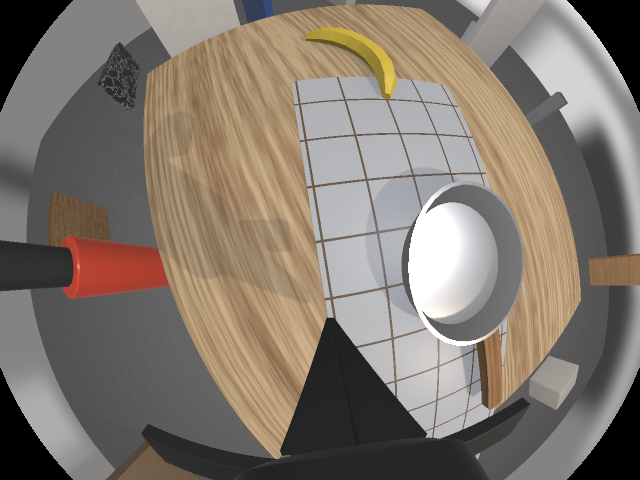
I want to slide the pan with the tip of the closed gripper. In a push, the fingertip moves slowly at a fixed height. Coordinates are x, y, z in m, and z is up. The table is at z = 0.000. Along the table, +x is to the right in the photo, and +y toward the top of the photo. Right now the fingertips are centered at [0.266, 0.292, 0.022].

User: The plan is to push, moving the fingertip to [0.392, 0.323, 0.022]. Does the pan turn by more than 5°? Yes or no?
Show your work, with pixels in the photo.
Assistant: The push goes from [330, 322] to [472, 273].
In the photo, it goes mostly right.
The center of mass is at [467, 272]. Projected to the push's height, it's at [474, 273].
The push's line passes through the center of mass.
Pushing right, through the center of mass, slides it with almost no turn.
Answer: No

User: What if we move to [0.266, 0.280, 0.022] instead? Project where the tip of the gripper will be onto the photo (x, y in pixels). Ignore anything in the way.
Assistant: [329, 337]
